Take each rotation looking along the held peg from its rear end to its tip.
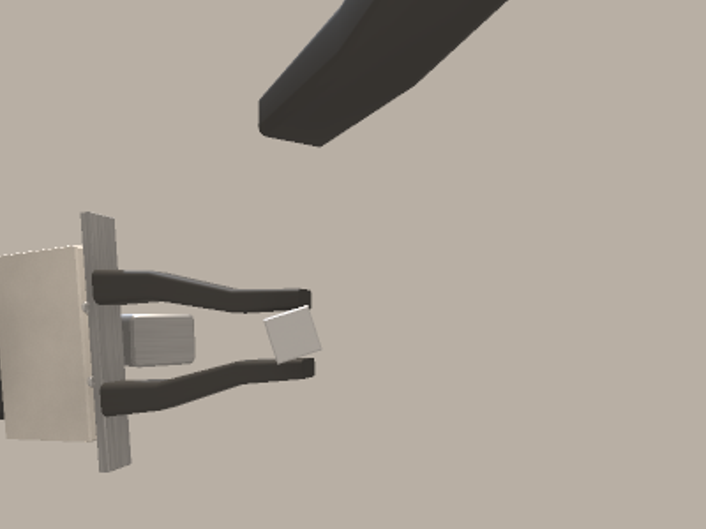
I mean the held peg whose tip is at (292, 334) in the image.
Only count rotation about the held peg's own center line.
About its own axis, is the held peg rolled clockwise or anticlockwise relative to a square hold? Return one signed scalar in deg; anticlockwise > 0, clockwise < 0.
-15.1
